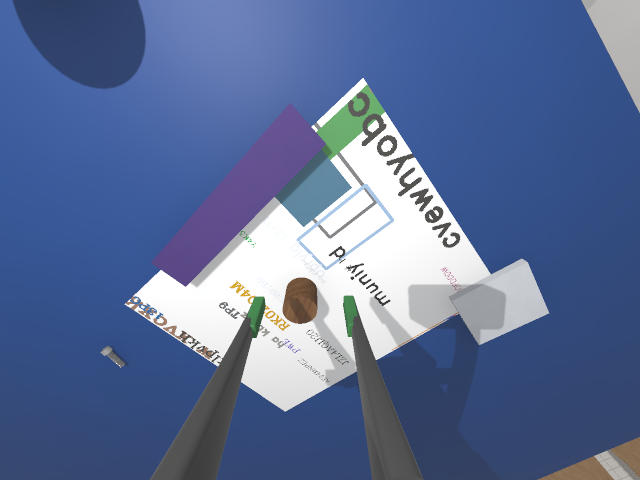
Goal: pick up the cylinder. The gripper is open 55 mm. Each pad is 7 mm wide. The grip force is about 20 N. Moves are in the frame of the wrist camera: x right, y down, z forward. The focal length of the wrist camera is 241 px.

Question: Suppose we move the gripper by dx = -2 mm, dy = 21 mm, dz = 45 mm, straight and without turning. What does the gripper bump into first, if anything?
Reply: Nothing

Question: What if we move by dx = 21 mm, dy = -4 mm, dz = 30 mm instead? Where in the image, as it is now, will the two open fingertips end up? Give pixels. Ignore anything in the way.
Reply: (299, 287) and (365, 286)

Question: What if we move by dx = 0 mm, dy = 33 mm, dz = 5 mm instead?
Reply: (266, 345) and (342, 344)
